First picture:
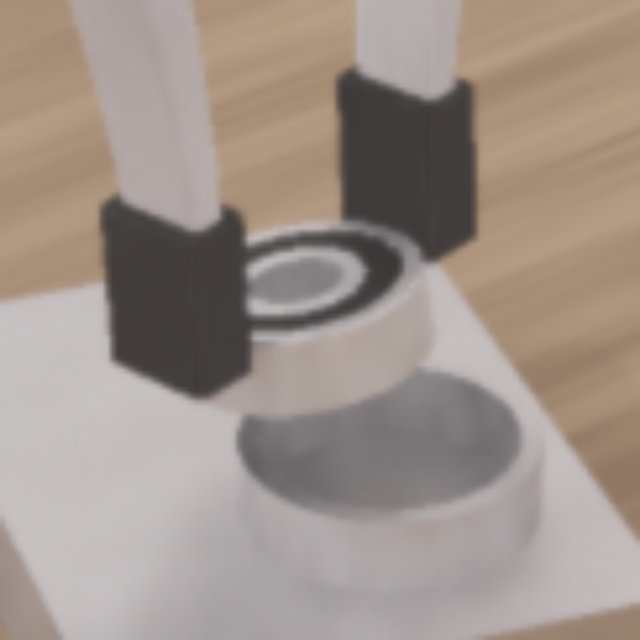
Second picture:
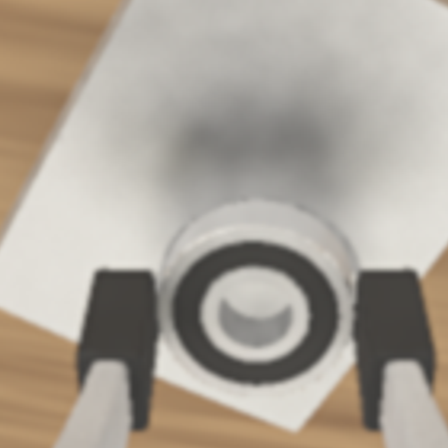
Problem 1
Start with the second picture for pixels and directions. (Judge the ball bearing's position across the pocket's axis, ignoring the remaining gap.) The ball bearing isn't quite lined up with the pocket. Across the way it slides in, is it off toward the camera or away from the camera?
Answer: toward

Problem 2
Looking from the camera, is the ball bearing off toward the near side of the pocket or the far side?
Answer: Near side

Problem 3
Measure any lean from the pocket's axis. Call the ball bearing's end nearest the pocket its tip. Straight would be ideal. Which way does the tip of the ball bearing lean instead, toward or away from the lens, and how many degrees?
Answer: Away from the lens, 9°

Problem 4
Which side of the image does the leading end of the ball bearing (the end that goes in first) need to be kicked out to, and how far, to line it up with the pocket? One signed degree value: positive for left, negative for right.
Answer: 3°
